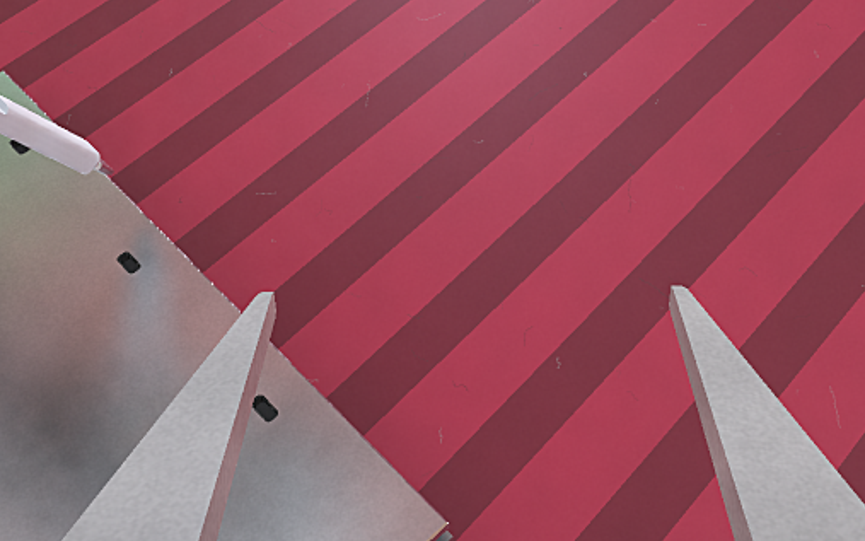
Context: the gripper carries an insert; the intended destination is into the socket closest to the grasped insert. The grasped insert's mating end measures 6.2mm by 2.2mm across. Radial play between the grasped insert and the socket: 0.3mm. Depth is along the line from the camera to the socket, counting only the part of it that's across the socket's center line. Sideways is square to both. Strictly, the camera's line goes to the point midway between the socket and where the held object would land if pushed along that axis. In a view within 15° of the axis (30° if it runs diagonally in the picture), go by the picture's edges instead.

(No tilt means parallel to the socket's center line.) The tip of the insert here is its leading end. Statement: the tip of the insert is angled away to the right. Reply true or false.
true
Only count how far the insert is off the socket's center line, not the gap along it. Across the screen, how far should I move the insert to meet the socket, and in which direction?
8.1 mm to the left
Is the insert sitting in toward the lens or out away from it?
out
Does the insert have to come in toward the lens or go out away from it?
in
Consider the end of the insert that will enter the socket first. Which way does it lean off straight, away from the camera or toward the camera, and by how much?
Away from the camera, 3°
